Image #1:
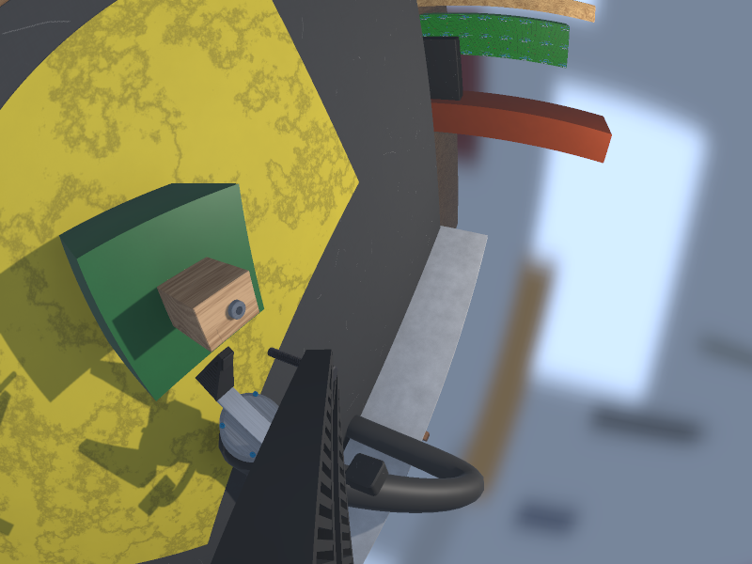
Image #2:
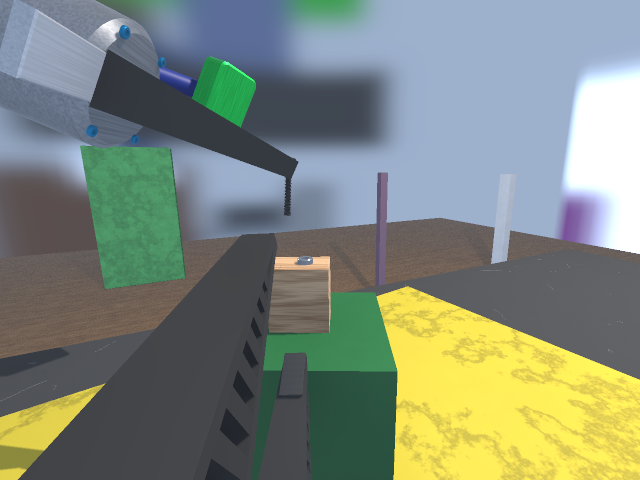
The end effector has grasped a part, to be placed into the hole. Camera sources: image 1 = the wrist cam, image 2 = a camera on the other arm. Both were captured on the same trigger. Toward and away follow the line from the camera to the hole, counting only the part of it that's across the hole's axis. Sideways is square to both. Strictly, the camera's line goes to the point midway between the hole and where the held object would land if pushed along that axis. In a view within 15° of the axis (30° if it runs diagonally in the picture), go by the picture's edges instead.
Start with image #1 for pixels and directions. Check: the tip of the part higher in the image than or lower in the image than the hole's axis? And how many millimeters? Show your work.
Tip at (270, 351), hole at (239, 310)
Gap along the axis ≈ 25.7 mm
Pushed straight in, it lands at (230, 331)
Its miss has a component of 22.2 px down in the image
Scale that way ≈ 2.15 px/mm
Offset = 22.2 / 2.15 = 10.3 mm
So: 10.3 mm lower

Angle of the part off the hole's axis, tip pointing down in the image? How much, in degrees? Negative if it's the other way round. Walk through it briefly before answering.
Tip at (270, 351)
30 mm back along its center line: (333, 374)
If it were straight, that would be at (331, 379)
The difference has a component of 5.4 px up in the image
At about 2.71 px/mm, that's 5.4 / 2.71 = 2.0 mm
Its tail end leans asin(2.0 / 30) = 4° that way, so its tip points down in the image
So: +4
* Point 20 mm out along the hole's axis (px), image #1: (269, 324)
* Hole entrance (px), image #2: (305, 258)
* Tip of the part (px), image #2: (287, 215)
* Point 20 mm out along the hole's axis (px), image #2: (304, 223)
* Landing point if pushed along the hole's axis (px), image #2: (289, 261)

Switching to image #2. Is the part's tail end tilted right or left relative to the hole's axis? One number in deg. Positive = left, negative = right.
-4

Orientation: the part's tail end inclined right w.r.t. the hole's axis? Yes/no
Yes
